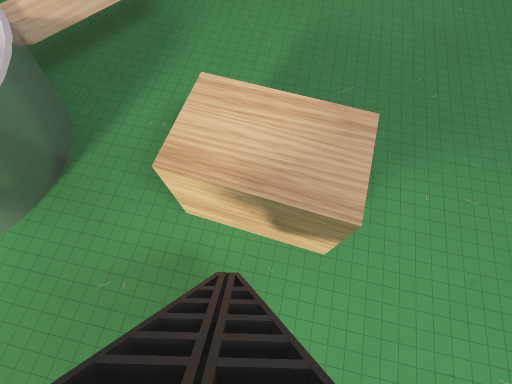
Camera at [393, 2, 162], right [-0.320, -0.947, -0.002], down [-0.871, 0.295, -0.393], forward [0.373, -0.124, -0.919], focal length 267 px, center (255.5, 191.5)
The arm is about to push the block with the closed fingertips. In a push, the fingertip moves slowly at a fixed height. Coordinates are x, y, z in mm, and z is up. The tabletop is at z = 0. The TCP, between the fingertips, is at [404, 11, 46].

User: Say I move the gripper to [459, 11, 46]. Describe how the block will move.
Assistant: It slides, and turns clockwise by about 15° (seen from above).

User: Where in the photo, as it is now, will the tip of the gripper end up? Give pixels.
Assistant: [196, 172]

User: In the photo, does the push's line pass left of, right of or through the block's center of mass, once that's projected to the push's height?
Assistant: Left of it

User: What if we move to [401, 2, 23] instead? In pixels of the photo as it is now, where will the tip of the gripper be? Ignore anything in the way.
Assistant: [251, 289]

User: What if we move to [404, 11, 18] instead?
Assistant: [233, 289]

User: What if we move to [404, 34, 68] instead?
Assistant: [151, 305]

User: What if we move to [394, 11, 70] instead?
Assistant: [229, 310]

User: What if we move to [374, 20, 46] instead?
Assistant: [226, 377]

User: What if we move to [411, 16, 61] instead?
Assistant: [204, 266]

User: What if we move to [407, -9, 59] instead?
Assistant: [272, 256]
